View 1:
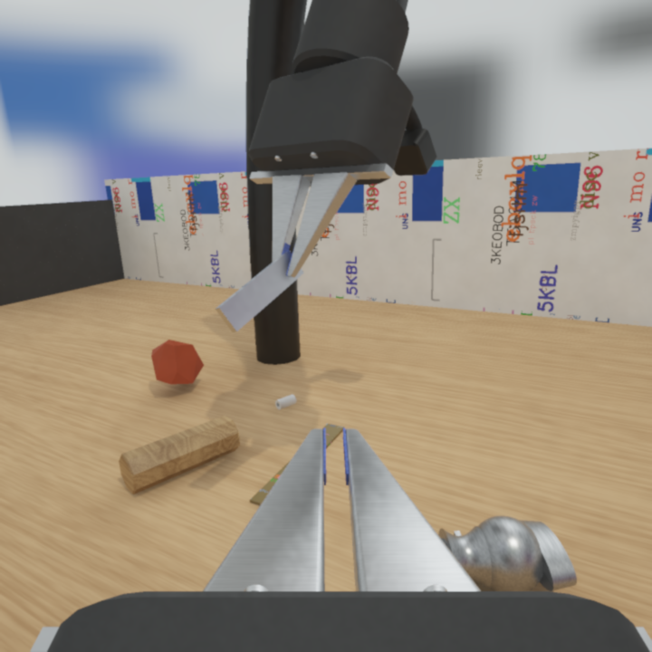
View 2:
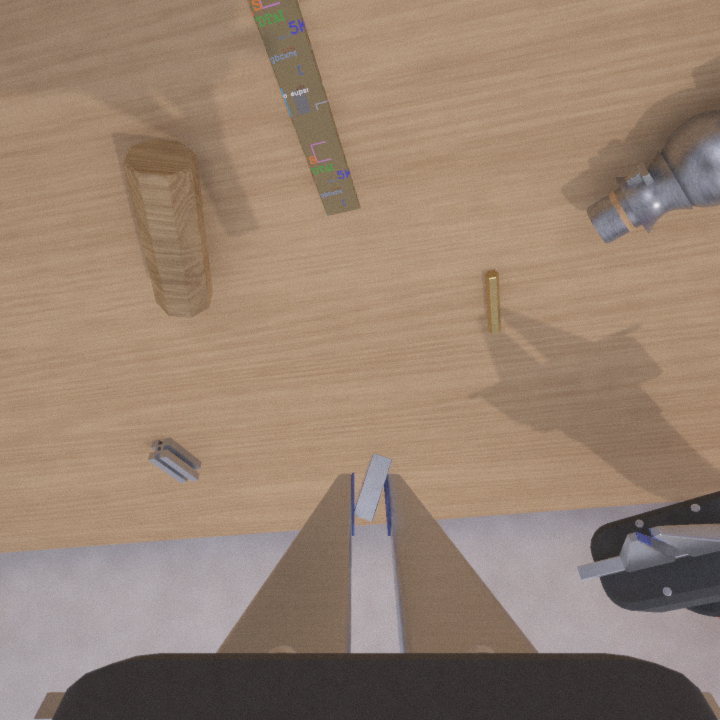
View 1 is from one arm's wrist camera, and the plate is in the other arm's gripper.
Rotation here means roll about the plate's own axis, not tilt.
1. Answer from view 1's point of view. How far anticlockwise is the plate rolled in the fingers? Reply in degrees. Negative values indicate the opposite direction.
18.8
